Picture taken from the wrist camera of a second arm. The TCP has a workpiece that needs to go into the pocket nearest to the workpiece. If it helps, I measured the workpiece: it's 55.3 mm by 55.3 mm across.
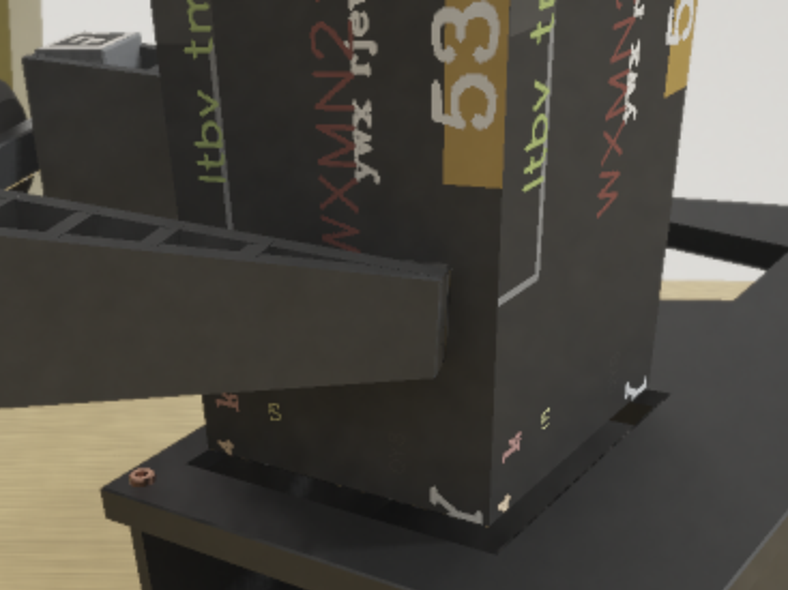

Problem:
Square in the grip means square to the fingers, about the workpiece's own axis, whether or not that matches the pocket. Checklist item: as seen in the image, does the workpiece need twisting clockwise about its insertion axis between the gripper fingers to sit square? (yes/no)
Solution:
No
